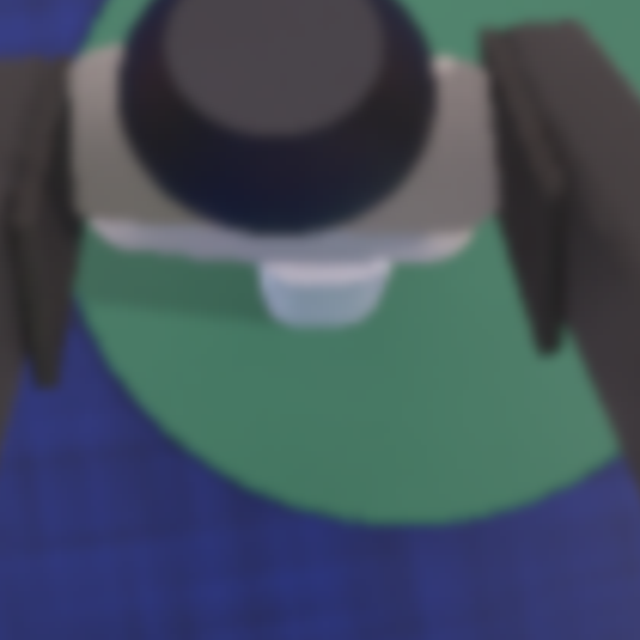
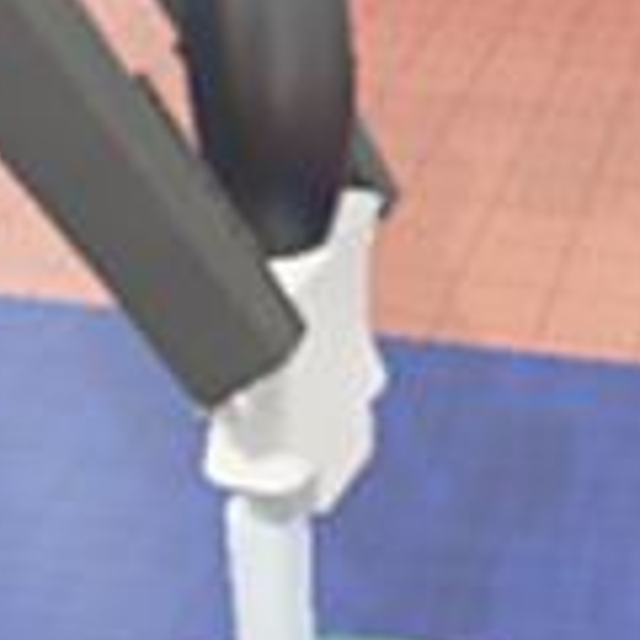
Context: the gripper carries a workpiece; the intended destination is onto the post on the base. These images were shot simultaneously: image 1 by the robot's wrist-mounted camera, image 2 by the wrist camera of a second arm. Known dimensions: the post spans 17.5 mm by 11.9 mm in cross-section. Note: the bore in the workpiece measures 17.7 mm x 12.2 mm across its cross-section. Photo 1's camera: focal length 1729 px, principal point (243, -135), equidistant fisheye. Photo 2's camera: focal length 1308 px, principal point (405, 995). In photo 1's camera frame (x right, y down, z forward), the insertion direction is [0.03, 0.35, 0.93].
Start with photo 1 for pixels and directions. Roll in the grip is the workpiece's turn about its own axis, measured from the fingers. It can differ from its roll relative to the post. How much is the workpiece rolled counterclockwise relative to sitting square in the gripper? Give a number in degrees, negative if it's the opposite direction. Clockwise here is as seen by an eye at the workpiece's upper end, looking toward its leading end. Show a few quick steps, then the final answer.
Across its leading end, its midline runs from (187, 186) to (378, 194)
Square in the fingers, that would run from (187, 196) to (378, 183)
So it's rolled about 6° clockwise
=> -6
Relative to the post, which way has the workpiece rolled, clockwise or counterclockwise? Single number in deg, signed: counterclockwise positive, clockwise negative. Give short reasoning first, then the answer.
Across its leading end, its midline runs from (187, 186) to (378, 194)
Matched to the post, that would run from (187, 196) to (378, 183)
So it's rolled about 6° clockwise
=> -6
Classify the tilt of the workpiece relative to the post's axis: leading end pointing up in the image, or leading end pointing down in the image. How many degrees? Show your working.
Leading end at (282, 190)
50 mm back along its center line: (278, 118)
If it were straight, that would be at (276, 94)
The difference has a component of 23.9 px down in the image
At about 10.81 px/mm, that's 23.9 / 10.81 = 2.2 mm
Its upper end leans asin(2.2 / 50) = 3° that way, so its leading end points up in the image
=> Up, 3°
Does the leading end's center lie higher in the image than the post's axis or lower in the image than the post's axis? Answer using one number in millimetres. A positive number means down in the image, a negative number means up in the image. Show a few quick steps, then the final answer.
Leading end at (282, 190), post at (327, 234)
Gap along the axis ≈ 3.6 mm
Pushed straight on, it lands at (283, 195)
Its miss has a component of 38.7 px up in the image
Scale that way ≈ 8.19 px/mm
Offset = 38.7 / 8.19 = 4.7 mm
=> -4.7
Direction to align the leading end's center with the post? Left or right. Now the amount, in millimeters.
Right, 5.2 mm
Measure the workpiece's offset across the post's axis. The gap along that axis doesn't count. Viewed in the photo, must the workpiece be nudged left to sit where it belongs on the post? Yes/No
No
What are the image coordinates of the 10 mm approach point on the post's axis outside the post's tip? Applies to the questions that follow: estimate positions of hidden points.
(328, 221)
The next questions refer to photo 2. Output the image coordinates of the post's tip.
(267, 502)
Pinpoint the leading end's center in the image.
(303, 473)
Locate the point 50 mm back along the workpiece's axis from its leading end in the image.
(277, 146)
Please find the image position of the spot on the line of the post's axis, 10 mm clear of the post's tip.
(264, 447)
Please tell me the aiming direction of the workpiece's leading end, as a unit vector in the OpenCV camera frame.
[0.01, 0.63, 0.78]
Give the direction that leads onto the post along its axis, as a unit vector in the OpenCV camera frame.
[-0.03, 0.62, 0.78]
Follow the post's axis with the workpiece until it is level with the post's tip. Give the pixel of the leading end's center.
(303, 492)
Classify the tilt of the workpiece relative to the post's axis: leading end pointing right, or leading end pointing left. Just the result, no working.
Right
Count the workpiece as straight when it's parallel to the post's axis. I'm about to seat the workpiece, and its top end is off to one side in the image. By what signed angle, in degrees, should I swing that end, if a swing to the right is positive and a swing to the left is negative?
2°
